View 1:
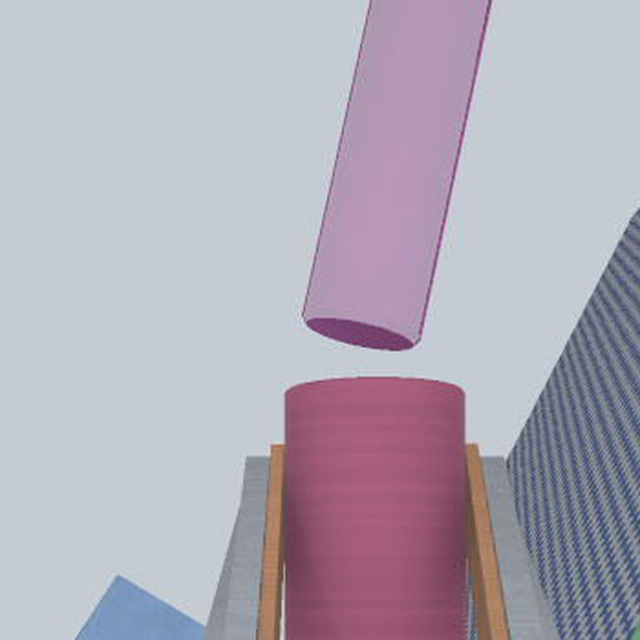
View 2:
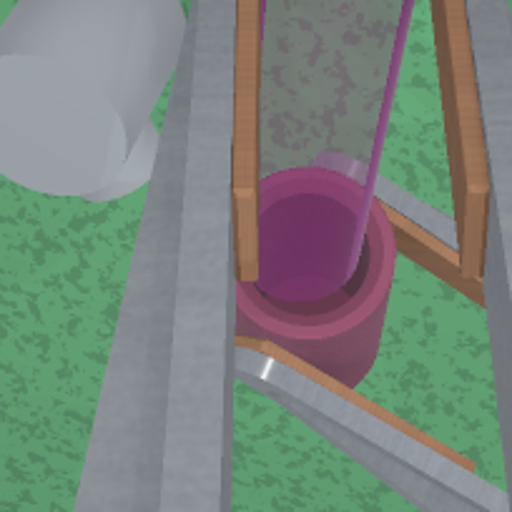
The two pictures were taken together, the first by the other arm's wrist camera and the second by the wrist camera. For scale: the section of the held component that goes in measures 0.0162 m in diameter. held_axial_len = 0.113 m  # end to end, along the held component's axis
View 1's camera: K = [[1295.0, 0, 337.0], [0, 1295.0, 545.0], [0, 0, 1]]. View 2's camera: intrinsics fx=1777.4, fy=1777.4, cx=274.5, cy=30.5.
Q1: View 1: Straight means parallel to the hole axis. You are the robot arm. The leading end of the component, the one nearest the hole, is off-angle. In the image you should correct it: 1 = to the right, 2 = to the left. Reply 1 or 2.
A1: 1
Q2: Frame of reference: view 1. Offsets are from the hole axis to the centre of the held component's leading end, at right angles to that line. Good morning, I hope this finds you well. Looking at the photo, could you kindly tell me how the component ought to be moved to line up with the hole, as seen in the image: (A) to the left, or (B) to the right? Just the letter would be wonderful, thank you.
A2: B
